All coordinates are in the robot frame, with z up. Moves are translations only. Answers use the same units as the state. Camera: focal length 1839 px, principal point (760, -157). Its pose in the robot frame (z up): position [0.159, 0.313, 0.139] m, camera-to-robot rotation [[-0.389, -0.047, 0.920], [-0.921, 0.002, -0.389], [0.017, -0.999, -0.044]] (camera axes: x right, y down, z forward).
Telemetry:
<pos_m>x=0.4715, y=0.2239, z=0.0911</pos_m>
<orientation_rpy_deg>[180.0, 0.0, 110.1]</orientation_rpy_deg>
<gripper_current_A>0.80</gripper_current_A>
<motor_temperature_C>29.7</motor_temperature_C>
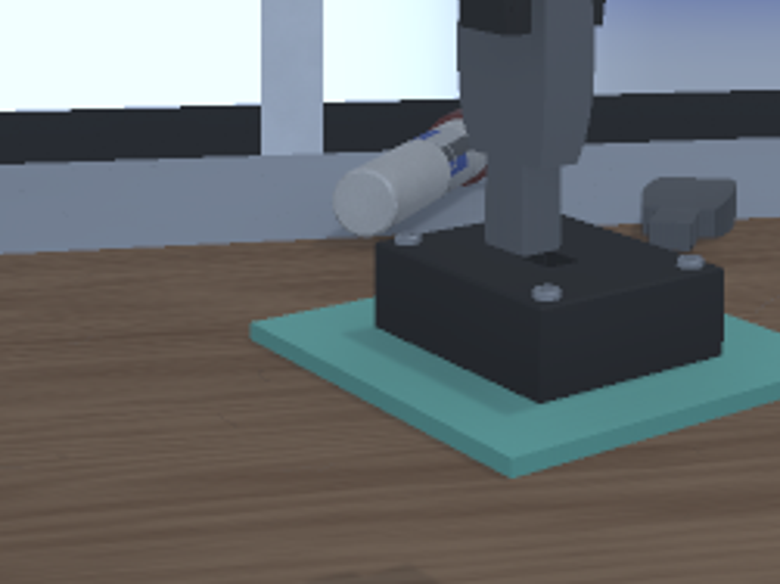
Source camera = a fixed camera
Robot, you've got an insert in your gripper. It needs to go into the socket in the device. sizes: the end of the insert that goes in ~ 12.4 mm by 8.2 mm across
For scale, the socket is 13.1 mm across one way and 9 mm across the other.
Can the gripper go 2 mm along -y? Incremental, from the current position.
x=0.0000, y=-0.0020, z=0.0000

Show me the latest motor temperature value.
29.7 C
